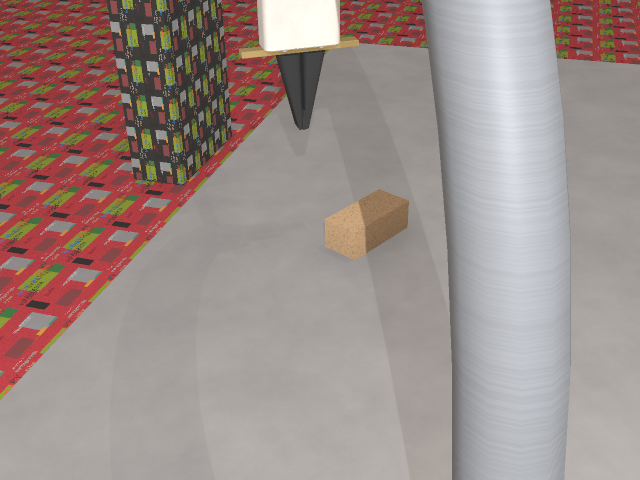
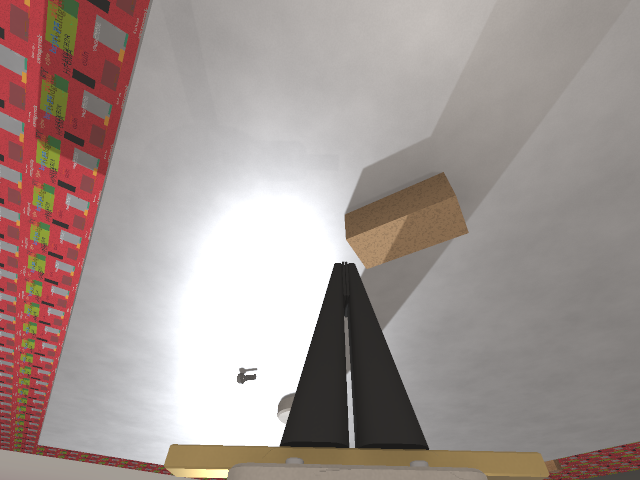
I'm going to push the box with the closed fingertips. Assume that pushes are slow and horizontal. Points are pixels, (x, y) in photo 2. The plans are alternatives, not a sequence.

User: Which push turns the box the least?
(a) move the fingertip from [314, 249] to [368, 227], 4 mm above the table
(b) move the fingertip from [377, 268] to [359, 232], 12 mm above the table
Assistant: (a)

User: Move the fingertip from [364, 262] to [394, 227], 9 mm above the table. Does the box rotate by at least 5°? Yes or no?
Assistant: Yes

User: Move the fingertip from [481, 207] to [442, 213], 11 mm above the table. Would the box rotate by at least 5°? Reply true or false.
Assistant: false
